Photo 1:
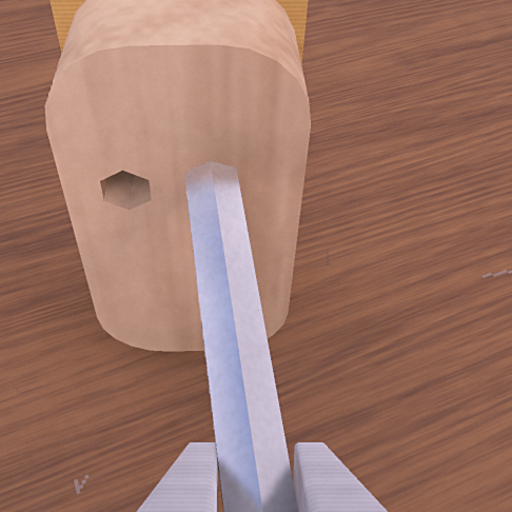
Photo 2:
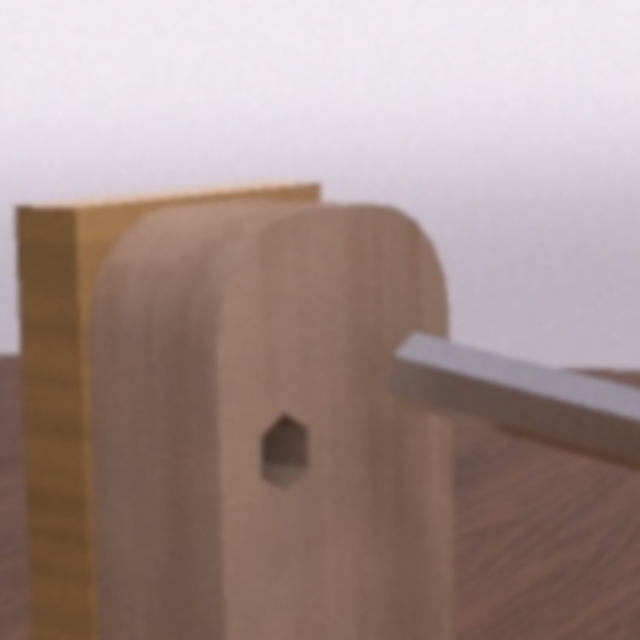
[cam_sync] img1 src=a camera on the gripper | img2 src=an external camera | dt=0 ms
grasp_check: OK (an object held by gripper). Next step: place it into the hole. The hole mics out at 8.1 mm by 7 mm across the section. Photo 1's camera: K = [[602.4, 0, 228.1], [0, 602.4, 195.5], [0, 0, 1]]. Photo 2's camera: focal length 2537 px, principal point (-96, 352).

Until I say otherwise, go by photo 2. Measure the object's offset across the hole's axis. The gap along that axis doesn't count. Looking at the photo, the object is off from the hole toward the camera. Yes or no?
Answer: No
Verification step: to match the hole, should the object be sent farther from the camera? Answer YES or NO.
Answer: NO
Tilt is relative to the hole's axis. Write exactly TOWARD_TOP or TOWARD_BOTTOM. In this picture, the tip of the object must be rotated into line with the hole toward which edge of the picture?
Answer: TOWARD_BOTTOM
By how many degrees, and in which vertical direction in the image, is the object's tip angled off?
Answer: 8.4° up
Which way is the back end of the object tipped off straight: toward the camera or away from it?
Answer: The back end is tipped away from the camera.
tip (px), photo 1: (210, 176)
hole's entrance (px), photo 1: (126, 190)
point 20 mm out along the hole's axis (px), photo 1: (110, 305)
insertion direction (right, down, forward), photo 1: [-0.03, -0.70, 0.71]
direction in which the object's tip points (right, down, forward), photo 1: [-0.13, -0.81, 0.57]
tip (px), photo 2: (406, 368)
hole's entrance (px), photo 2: (284, 452)
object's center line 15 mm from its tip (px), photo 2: (537, 403)
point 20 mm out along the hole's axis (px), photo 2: (446, 473)
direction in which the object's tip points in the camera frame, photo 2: [-0.71, -0.22, 0.67]
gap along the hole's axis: 5.2 mm
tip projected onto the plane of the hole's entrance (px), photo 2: (365, 364)
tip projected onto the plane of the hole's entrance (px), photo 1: (210, 150)
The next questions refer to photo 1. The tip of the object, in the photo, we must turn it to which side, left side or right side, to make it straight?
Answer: right
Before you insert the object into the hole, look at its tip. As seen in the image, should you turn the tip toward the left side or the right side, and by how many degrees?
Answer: The right side, 7.3 degrees
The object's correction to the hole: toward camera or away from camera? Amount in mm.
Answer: Away from camera, 8.8 mm.
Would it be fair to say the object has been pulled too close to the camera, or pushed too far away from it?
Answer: pulled
